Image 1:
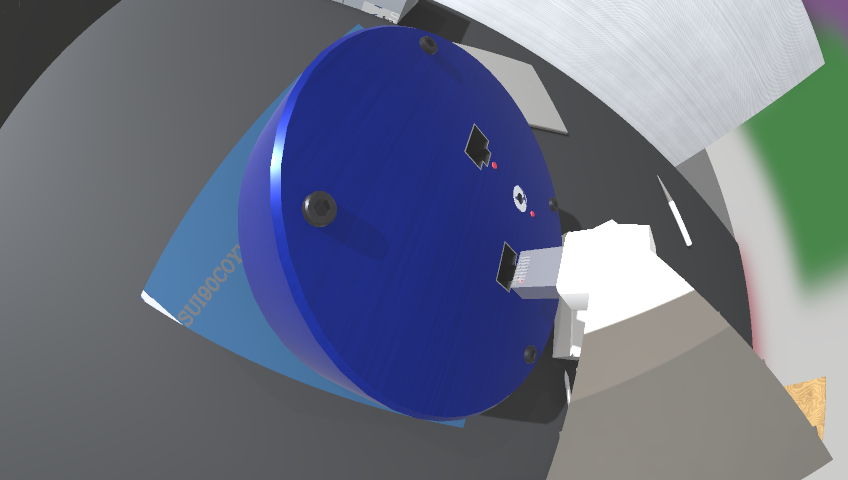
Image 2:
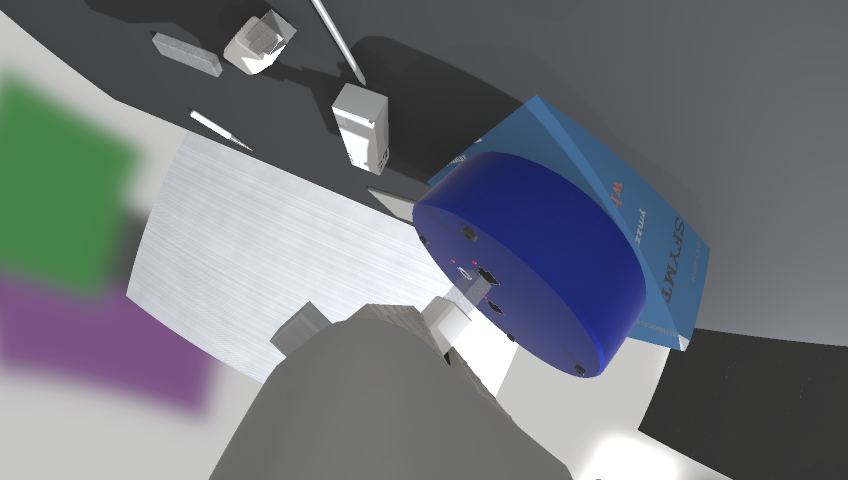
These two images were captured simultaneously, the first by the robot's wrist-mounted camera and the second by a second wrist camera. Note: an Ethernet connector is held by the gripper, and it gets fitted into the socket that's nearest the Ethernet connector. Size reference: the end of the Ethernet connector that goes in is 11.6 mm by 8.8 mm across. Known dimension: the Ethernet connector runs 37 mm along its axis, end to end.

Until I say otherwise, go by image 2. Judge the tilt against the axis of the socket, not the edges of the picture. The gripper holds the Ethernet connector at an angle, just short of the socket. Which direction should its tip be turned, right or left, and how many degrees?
Right, 3 degrees

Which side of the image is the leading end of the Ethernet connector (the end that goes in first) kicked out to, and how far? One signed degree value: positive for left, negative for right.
3°

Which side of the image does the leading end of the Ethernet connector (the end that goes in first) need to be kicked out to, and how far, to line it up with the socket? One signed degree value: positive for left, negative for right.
-3°

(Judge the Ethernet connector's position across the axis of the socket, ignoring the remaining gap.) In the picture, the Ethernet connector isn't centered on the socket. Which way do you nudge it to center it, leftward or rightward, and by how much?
Rightward, 1.8 mm

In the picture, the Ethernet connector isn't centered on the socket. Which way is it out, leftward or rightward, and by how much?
Leftward, 1.8 mm

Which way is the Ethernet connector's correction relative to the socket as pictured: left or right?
Right

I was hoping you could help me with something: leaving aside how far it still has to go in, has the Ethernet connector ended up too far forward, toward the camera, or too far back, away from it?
forward

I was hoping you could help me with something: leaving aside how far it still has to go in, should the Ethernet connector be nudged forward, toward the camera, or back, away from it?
back

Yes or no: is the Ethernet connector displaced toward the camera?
Yes

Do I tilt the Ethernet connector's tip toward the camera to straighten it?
Yes.

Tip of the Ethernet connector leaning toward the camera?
No

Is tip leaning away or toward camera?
away
